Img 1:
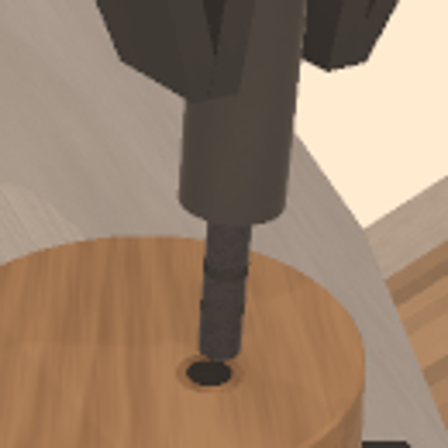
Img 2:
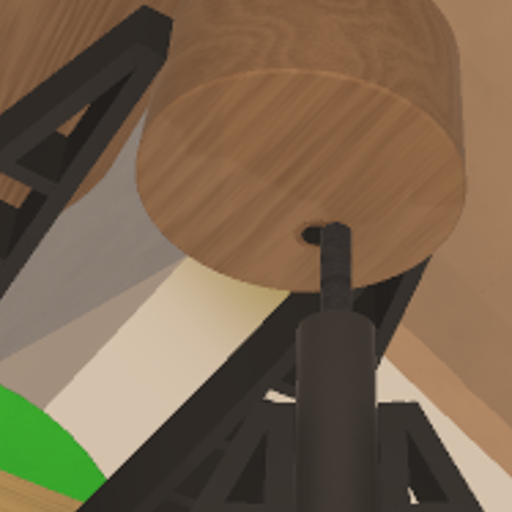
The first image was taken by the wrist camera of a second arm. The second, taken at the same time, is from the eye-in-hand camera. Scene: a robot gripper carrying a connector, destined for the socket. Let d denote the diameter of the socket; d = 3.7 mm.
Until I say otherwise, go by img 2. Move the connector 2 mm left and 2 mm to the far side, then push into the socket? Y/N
No. Tilt the connector's rear end 3 degrees left and 3 degrees to the near side, pivoting on its leading end. Then make that move, and push it straight in.
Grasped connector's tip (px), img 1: [218, 352]
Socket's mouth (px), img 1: [209, 373]
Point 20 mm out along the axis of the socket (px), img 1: [208, 142]
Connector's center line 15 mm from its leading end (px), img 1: [232, 188]
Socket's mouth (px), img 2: [317, 235]
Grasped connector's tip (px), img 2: [336, 228]
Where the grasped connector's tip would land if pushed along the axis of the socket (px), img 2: [336, 227]
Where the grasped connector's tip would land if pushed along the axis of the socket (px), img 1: [218, 354]
